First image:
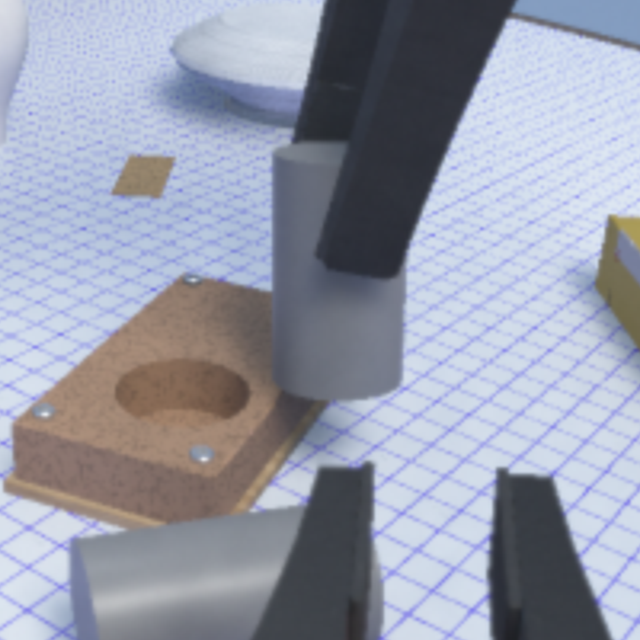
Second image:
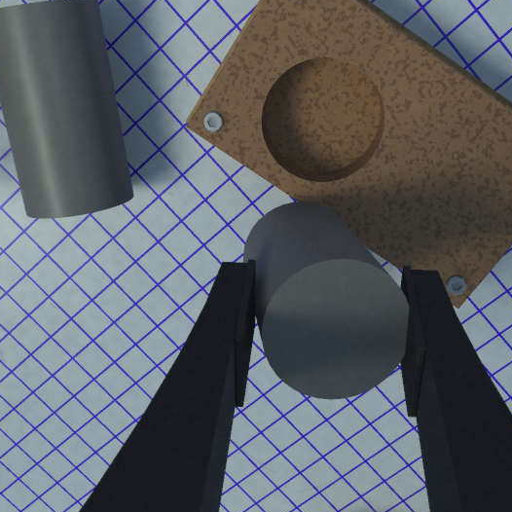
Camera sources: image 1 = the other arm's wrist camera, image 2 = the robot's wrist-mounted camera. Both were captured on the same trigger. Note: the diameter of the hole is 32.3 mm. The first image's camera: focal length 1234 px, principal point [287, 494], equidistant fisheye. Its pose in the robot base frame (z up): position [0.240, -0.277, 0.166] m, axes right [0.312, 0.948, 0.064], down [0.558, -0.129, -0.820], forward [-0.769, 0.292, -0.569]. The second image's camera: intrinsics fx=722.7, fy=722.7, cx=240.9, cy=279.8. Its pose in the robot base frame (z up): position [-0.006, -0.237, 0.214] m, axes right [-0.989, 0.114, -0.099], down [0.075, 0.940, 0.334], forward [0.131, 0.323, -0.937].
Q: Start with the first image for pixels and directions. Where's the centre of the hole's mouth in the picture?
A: [182, 391]

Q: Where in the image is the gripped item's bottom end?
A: [337, 377]

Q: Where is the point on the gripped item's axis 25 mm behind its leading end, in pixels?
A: [339, 275]

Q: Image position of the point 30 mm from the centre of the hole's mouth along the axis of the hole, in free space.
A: [185, 276]

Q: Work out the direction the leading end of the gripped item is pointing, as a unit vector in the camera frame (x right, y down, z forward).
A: [-0.01, 0.90, 0.43]

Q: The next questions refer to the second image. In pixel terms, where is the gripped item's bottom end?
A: [299, 257]

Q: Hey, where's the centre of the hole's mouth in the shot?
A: [322, 121]

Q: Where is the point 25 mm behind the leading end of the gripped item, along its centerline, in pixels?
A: [314, 286]

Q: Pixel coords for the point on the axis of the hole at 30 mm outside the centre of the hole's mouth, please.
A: [323, 138]

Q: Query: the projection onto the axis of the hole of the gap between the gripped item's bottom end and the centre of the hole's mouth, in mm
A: 4.8

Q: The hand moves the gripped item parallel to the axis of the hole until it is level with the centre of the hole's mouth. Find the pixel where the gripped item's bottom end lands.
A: [299, 251]

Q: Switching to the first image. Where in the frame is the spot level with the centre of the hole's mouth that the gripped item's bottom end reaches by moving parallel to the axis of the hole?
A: [335, 394]

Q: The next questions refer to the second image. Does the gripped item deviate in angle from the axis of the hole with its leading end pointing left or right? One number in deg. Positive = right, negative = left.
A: -9.5

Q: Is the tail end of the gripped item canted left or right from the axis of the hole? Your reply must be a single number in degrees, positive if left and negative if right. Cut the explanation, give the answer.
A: -9.5

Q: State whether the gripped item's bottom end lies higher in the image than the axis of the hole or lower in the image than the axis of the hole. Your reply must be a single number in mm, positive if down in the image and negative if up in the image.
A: +36.1

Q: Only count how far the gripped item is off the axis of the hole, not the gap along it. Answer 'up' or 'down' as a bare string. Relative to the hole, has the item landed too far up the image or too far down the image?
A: down

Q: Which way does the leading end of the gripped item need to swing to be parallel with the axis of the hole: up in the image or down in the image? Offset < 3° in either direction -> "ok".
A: ok
